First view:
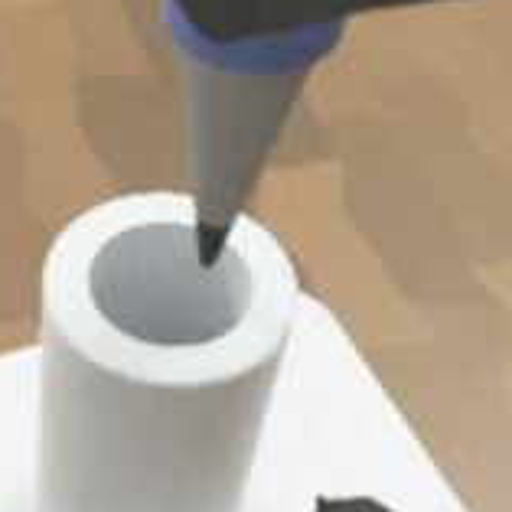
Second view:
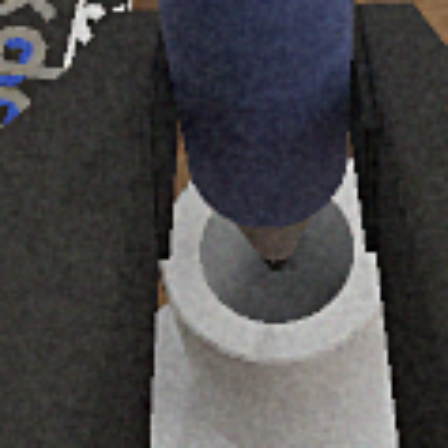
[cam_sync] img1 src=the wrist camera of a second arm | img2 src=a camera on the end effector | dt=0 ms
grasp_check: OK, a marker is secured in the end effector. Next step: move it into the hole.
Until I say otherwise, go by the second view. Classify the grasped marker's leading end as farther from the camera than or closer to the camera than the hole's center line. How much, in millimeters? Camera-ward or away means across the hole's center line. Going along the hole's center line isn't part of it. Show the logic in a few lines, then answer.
The second view: lower end at (276, 265), hole at (276, 250)
The first view: lower end at (206, 263), hole at (170, 282)
Let g be the gap along the axis, d the offset away from the second view's camera, and s the offset to the right in the second view
s ≈ -0.2 mm
In the second view it looks -1.5 mm out along the axis: 0.34 g + 0.94 d = -1.5
In the first view it looks 2.2 mm out along the axis: 0.65 g + 0.08 d + 0.75 s = 2.2
Solving: g = 4.0 mm, d = -3.0 mm
Answer: Closer, 3.0 mm

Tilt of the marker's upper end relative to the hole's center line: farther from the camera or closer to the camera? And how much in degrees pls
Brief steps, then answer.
Lower end at (276, 265)
50 mm back along its center line: (258, 30)
If it were straight, that would be at (248, 34)
The difference has a component of 2.9 px farther from the camera
At about 12.4 px/mm, that's 2.9 / 12.4 = 0.2 mm
Its upper end leans asin(0.2 / 50) = 0° that way
Answer: 0°

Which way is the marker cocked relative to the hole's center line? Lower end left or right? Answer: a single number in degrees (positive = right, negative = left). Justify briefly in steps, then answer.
Lower end at (276, 265)
50 mm back along its center line: (258, 30)
If it were straight, that would be at (248, 34)
The difference has a component of 9.9 px right
At about 13.99 px/mm, that's 9.9 / 13.99 = 0.7 mm
Its upper end leans asin(0.7 / 50) = 1° that way, so its lower end points left
Answer: -1

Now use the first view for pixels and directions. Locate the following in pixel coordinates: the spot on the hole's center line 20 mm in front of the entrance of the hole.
(195, 125)

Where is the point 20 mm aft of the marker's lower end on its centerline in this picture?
(238, 95)

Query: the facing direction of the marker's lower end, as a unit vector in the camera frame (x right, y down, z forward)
[0.04, 0.63, 0.78]

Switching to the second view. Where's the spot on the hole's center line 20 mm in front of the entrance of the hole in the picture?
(268, 175)

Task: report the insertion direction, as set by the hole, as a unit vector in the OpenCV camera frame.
[0.06, 0.58, 0.81]

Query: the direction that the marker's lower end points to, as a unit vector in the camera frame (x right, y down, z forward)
[0.05, 0.58, 0.81]

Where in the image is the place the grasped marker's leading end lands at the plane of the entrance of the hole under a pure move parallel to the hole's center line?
(278, 278)

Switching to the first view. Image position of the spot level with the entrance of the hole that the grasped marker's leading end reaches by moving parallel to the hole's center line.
(201, 291)

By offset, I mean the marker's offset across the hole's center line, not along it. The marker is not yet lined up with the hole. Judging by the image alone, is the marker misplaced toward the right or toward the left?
Toward the right

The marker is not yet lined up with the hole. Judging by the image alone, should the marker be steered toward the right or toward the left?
Toward the left
